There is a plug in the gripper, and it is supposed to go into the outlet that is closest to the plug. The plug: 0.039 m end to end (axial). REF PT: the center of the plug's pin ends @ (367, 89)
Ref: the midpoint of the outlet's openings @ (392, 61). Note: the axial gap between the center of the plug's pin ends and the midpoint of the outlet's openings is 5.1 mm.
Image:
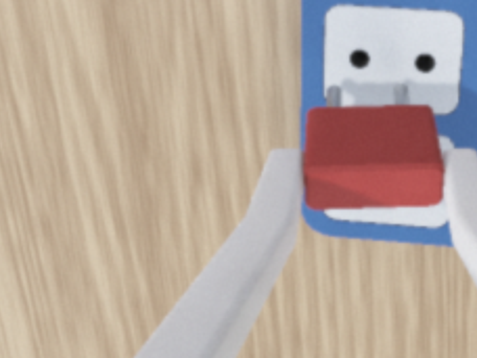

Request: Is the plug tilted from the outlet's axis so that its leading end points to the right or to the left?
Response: left
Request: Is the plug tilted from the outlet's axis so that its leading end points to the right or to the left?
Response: left
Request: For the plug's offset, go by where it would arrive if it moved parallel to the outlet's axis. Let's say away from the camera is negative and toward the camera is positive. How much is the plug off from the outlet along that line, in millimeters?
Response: -7.9 mm
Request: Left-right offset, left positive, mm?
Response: 5.5 mm
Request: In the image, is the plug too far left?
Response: Yes
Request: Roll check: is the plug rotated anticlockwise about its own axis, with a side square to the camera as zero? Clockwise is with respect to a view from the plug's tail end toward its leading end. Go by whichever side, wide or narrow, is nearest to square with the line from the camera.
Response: no
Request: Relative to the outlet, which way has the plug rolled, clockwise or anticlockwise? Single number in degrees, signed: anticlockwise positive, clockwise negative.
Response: 2
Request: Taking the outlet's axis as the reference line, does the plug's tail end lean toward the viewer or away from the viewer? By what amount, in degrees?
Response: away, 13 deg
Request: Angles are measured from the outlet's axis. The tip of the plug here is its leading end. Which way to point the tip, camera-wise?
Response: Away from the camera.
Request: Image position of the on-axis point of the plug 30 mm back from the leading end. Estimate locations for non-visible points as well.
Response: (372, 162)
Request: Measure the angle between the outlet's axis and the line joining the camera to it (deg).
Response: 21 deg
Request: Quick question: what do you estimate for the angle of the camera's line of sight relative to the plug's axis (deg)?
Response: 37 deg
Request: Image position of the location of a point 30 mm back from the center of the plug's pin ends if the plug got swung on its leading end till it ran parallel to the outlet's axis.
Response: (356, 137)
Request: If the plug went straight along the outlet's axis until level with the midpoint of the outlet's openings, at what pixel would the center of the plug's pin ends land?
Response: (368, 82)
